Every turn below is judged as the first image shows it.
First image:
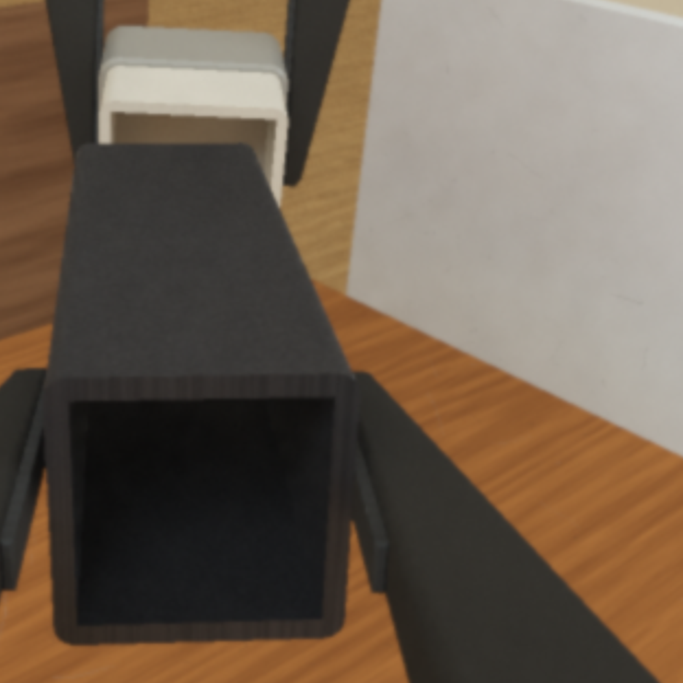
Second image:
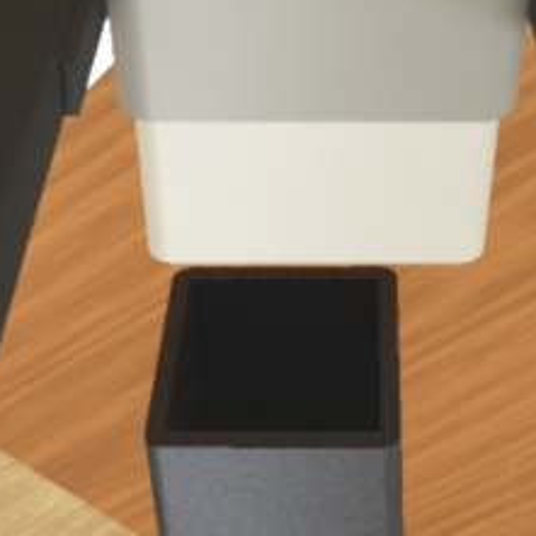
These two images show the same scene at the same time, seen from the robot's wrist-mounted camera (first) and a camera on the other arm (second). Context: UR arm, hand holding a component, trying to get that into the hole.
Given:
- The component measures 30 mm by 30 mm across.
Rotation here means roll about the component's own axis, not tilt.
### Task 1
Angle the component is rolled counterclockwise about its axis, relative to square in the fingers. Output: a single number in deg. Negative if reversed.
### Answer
0
